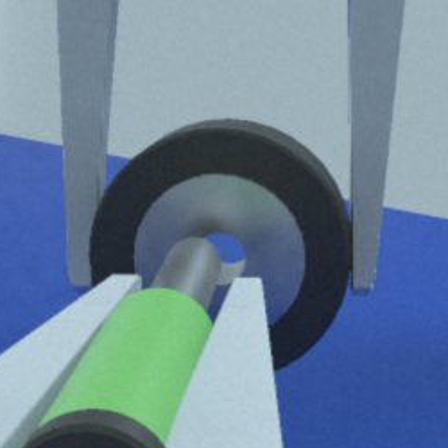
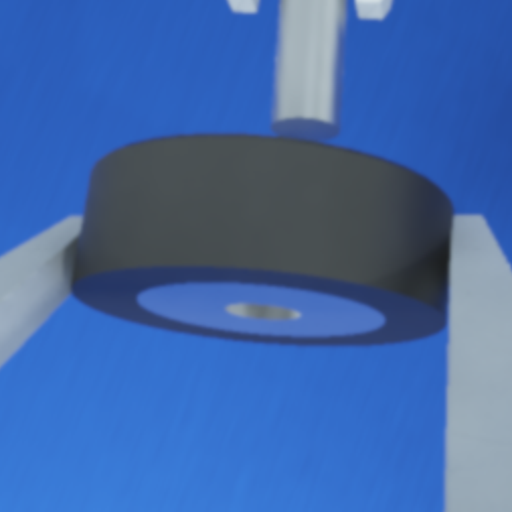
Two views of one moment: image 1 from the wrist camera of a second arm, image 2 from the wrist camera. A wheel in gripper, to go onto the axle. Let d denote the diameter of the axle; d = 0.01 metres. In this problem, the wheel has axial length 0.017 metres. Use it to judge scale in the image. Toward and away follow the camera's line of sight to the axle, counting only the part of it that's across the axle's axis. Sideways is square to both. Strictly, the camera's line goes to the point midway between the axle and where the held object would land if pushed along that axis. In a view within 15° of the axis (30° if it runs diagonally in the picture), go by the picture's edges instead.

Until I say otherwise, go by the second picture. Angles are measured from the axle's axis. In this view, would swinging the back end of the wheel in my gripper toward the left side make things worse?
Yes
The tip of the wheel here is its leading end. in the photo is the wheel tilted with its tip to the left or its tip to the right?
right
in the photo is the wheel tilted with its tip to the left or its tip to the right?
right
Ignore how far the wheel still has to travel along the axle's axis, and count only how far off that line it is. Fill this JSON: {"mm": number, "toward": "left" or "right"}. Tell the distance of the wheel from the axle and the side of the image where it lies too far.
{"mm": 4, "toward": "left"}
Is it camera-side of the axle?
No.
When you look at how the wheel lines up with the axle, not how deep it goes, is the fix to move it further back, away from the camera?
No
